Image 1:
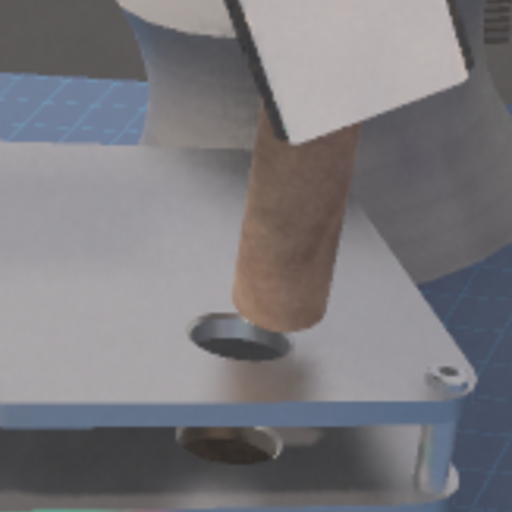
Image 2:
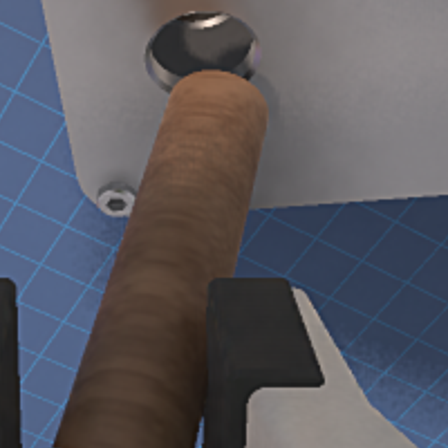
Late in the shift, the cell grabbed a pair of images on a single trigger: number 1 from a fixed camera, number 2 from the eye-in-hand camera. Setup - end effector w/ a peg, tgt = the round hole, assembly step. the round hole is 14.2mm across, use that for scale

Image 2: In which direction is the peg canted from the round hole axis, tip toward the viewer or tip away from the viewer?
Away
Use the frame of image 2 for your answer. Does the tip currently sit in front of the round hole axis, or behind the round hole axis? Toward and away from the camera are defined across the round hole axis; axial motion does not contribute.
Behind
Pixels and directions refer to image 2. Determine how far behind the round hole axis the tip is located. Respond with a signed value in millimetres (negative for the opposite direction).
5.5
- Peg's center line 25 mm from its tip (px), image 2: [181, 243]
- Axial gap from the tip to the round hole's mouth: 4.1 mm
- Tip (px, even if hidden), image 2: [219, 106]
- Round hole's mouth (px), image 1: [241, 336]
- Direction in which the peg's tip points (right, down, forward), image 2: [0.25, -0.67, 0.70]
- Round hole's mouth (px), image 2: [202, 57]
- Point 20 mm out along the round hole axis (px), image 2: [213, 164]
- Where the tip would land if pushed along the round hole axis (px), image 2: [217, 86]
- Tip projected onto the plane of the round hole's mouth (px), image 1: [275, 331]
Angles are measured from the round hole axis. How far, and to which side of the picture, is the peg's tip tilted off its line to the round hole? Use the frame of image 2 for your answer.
14° to the right
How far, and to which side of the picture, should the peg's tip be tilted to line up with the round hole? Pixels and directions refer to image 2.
14° to the left
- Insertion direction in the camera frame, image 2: [0.00, -0.70, 0.72]
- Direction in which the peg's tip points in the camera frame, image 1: [-0.19, 0.63, 0.75]
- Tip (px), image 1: [278, 304]
